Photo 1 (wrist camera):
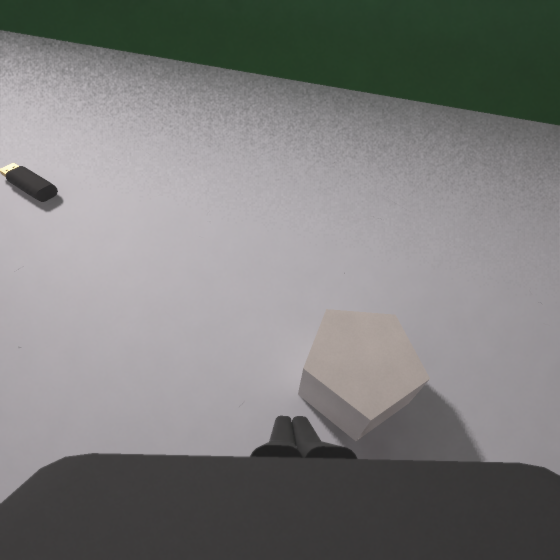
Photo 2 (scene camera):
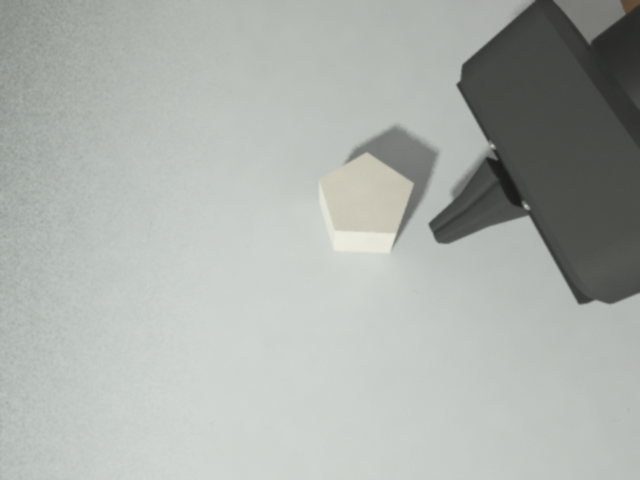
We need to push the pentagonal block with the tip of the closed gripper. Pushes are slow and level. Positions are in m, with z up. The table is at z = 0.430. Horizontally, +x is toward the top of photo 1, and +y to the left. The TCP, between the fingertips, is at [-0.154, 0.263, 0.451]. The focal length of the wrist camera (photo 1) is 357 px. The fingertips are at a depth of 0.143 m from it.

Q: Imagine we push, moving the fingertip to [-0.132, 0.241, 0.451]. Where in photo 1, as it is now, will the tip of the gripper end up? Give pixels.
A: [341, 381]

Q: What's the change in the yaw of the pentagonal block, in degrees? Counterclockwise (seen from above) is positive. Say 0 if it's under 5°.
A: 0
